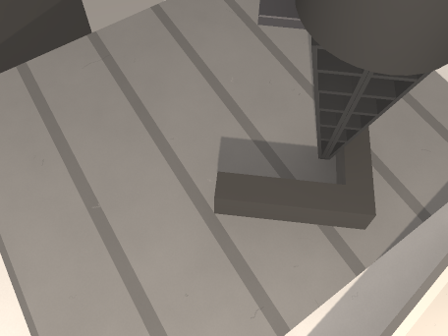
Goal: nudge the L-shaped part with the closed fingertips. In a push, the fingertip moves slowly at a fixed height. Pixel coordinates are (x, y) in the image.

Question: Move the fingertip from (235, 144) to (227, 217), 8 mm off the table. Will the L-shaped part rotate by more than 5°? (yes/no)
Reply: yes
